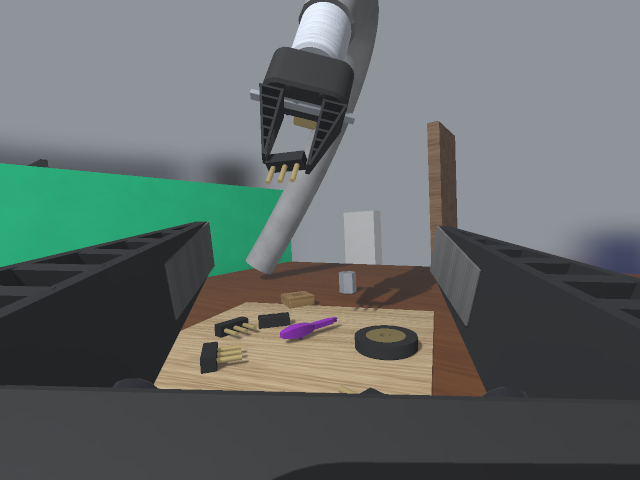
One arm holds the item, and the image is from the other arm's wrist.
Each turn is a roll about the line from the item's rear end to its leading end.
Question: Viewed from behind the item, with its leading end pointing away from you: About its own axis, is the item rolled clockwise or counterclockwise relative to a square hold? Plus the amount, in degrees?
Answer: clockwise, 23°
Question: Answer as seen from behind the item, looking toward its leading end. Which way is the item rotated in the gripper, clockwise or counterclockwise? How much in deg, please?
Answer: clockwise, 23°
